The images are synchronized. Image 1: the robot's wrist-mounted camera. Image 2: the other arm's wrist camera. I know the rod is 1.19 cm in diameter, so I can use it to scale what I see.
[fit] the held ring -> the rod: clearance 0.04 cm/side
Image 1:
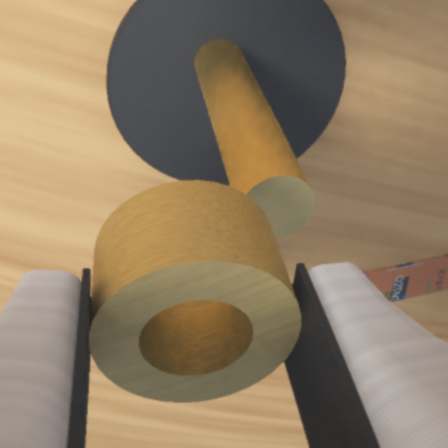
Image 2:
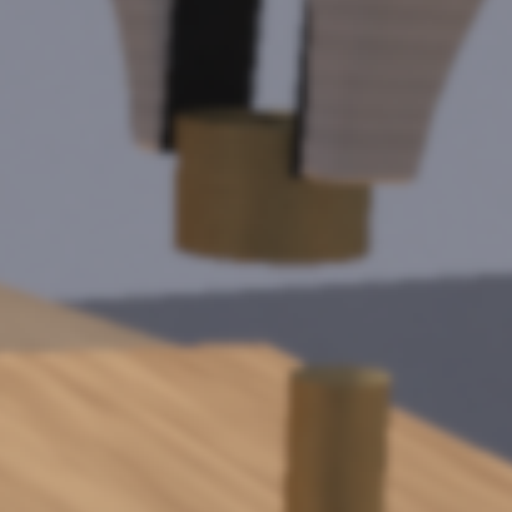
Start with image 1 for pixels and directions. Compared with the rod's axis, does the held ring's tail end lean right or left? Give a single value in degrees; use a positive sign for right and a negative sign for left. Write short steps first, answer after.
Leading end at [184, 253]
10 mm back along its center line: [191, 305]
If it were straight, that would be at [191, 305]
The difference has a component of 0.0 px right
At about 8.51 px/mm, that's 0.0 / 8.51 = 0.0 mm
Its tail end leans asin(0.0 / 10) = 0° that way
So: 0
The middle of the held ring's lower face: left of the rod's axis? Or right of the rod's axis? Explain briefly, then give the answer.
Leading end at [184, 253], rod at [277, 208]
Gap along the axis ≈ 12.3 mm
Pushed straight on, it lands at [177, 201]
Its miss has a component of 95.2 px left
Scale that way ≈ 6.71 px/mm
Offset = 95.2 / 6.71 = 14.2 mm
So: left
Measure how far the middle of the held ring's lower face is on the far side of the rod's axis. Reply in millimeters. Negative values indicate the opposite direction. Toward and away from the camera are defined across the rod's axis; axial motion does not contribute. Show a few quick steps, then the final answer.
Image 1: leading end at [184, 253], rod at [277, 208]
Image 2: leading end at [270, 250], rod at [340, 375]
Let g be the gap along the axis, d the offset away from image 1's camera, and s the offset to the right in image 1
s ≈ -14.2 mm
In image 1 it looks 1.2 mm out along the axis: 0.61 g + 0.78 d + 0.09 s = 1.2
In image 2 it looks 14.6 mm out along the axis: 0.98 g - 0.17 d - 0.1 s = 14.6
Solving: g = 12.3 mm, d = -6.5 mm
So: -6.5
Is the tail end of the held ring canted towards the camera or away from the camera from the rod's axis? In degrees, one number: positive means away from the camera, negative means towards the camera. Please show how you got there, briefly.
If it were straight, the held ring would be seen about 40° from end-on
It's seen about 40° from end-on
Its tail end leans 40 - 40 = 0°
So: 0
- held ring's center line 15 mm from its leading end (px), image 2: [276, 125]
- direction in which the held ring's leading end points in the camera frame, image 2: [-0.04, 0.98, 0.20]
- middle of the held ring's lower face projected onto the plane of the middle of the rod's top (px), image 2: [266, 350]
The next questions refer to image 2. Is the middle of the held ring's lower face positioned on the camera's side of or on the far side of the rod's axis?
far side
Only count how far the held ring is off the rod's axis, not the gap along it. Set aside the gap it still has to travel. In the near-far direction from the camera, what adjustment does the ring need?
Move it nearer the camera.
